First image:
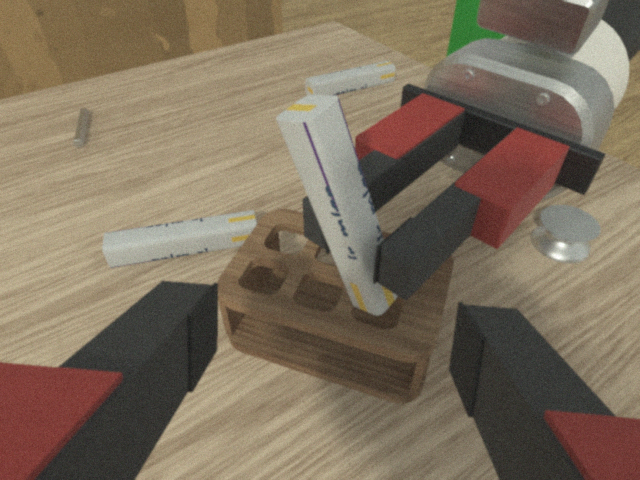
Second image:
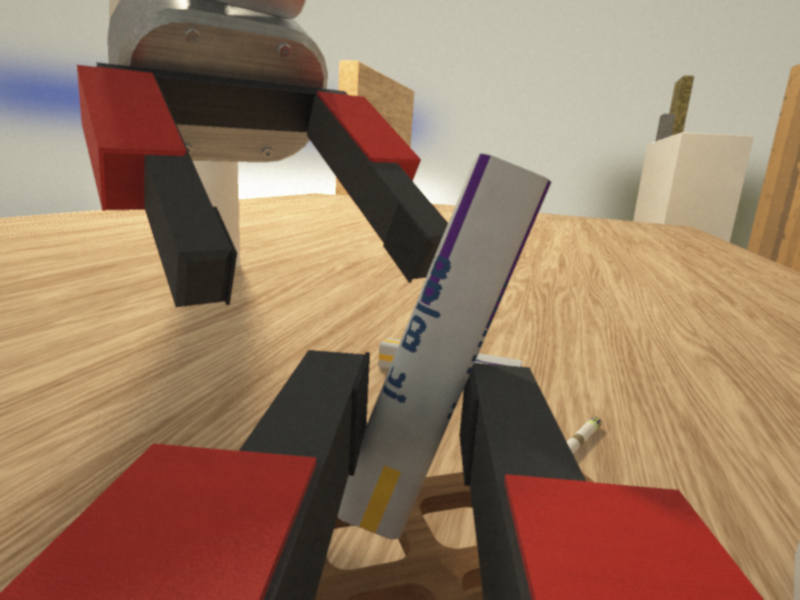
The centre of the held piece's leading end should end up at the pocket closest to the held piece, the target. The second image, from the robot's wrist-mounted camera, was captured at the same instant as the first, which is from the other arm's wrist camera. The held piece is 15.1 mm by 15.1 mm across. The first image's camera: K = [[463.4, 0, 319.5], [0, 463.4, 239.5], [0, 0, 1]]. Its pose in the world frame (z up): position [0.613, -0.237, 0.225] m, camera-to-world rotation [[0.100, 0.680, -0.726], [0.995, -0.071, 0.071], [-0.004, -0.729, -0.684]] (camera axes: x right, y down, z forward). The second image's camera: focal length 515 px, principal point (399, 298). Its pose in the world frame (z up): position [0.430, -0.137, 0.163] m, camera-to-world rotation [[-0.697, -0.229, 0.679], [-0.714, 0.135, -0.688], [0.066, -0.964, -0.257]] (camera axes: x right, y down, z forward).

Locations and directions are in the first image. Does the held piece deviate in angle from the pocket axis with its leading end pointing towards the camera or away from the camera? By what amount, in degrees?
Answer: 2.2° towards

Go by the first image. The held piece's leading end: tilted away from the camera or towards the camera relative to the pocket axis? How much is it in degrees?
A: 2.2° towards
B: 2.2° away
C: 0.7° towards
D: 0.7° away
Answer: A

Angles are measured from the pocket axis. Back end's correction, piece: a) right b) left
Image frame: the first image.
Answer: a

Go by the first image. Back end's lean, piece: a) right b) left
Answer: b

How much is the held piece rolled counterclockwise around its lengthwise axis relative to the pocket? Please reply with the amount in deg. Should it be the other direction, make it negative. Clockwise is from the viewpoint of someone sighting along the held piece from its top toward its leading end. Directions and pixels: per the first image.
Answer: -21.9

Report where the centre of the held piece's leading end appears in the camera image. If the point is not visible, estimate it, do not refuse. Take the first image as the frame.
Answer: (376, 297)

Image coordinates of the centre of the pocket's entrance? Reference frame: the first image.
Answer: (377, 307)

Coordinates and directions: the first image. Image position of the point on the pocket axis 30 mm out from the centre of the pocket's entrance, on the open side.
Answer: (384, 253)

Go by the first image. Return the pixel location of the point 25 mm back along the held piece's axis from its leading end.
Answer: (358, 248)

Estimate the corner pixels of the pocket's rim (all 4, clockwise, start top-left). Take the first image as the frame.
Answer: (361, 284), (405, 296), (395, 332), (348, 318)

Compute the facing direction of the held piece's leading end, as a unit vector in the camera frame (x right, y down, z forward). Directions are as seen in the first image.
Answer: [0.32, 0.75, 0.57]

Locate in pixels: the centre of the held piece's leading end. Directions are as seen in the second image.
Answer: (369, 511)

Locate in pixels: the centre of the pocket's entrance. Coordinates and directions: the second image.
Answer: (363, 534)

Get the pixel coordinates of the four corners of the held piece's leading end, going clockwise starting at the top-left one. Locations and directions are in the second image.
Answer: (342, 482), (402, 506), (400, 544), (332, 517)

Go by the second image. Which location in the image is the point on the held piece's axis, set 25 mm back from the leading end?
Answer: (411, 410)

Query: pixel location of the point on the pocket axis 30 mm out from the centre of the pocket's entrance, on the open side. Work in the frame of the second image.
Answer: (370, 412)

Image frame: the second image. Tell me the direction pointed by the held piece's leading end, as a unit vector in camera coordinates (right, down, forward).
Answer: [-0.37, 0.92, 0.12]

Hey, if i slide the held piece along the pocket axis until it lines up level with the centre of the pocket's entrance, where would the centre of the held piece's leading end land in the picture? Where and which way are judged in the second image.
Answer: (368, 533)

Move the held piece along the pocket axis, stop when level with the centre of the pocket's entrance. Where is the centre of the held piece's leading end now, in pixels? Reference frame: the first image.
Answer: (375, 307)
